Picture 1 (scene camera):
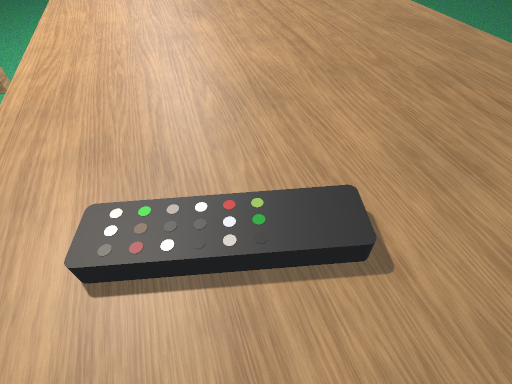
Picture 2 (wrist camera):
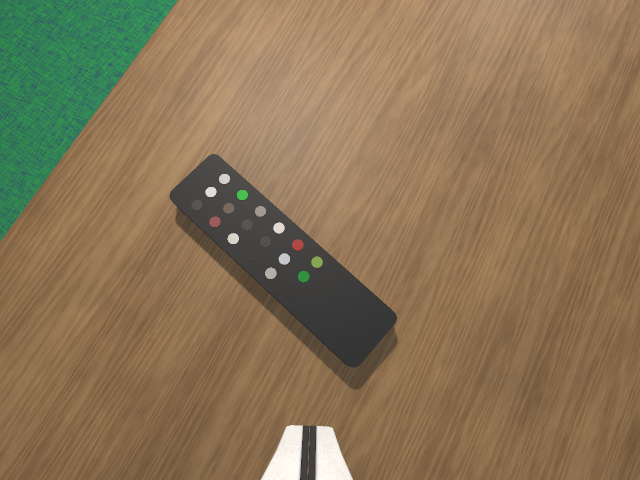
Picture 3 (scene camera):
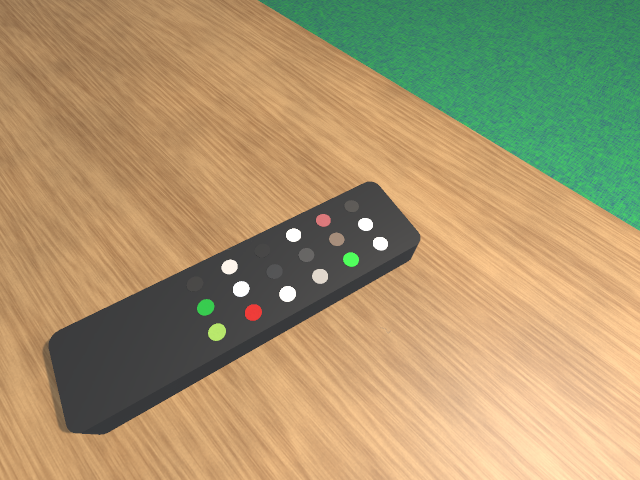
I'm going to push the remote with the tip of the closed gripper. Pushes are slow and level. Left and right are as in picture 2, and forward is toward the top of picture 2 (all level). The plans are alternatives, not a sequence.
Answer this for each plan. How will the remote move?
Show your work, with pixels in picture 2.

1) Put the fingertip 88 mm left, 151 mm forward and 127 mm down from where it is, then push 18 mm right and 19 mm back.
Center of mass: (280, 257)
Path: (178, 149) to (204, 176)
Looking along the push, its line passes 1 mm right of the center of mass.
That leaves almost no lever to turn it.
Answer: It slides along with almost no turn.

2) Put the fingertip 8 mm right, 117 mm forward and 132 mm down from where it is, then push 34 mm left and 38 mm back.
Center of mass: (280, 257)
Path: (324, 201) to (269, 257)
Looking along the push, its line passes 5 mm right of the center of mass.
Pushing on the right turns it counterclockwise.
Answer: It slides, and turns counterclockwise by about 25° (seen from above).

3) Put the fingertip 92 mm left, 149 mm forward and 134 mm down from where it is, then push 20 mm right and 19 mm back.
Center of mass: (280, 257)
Path: (175, 156) to (202, 182)
The line of the push goes through the center of mass.
That leaves almost no lever to turn it.
Answer: It slides along with almost no turn.

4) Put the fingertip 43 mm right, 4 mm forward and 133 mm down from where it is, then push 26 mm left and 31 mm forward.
Center of mass: (280, 257)
Path: (383, 382) to (339, 328)
The line of the push goes through the center of mass.
That leaves almost no lever to turn it.
Answer: It slides along with almost no turn.
